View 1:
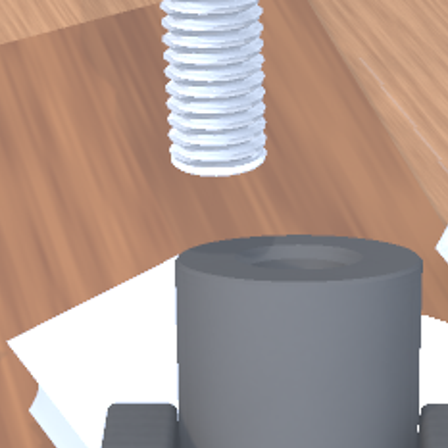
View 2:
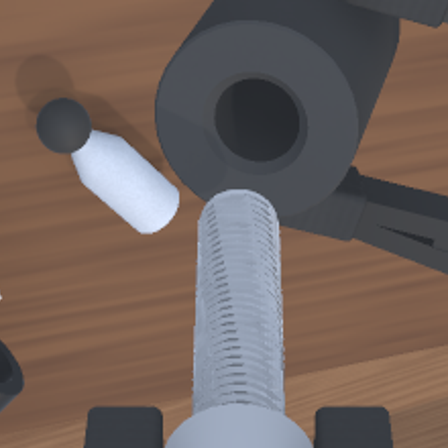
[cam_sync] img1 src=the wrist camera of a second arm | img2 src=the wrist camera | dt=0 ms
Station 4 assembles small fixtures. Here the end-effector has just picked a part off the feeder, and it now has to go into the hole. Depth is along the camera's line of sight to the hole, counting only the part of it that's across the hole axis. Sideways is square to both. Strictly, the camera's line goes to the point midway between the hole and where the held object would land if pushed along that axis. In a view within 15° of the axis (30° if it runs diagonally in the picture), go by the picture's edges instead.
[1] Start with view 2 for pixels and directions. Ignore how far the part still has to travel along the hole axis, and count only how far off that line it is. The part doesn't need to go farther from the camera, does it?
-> No, it doesn't.
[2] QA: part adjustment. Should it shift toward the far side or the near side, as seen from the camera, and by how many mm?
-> Near side, 7.7 mm
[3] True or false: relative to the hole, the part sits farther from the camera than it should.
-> True
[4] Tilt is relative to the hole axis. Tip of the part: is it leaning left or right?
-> Left.
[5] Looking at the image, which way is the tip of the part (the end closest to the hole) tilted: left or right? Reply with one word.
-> left
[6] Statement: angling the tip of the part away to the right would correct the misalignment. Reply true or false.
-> true
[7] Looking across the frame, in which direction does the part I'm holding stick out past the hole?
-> To the right.
